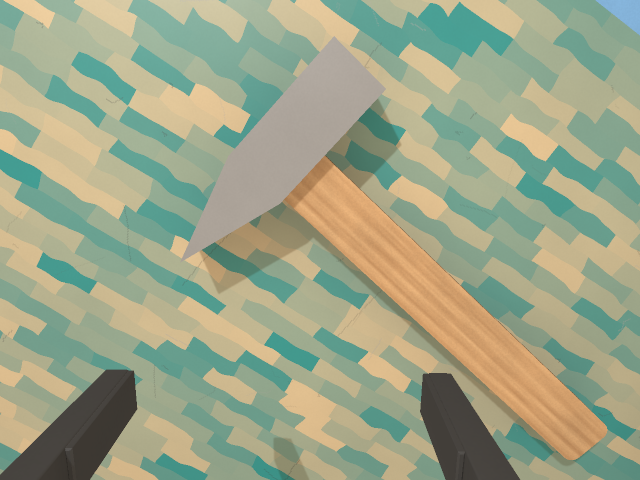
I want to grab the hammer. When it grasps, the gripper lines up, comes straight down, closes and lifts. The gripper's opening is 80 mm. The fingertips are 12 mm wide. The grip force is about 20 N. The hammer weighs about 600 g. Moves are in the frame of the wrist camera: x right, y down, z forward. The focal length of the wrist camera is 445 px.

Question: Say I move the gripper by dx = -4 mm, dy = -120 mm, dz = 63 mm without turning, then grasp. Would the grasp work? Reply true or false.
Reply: false

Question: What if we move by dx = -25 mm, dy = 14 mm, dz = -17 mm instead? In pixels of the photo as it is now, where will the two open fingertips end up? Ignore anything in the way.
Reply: (2, 472) and (333, 475)

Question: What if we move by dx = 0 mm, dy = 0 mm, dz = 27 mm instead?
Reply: (168, 363) and (402, 365)

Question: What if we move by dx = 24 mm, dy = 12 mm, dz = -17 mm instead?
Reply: (207, 463) and (535, 466)

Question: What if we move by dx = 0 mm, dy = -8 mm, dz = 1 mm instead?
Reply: (137, 360) and (420, 363)
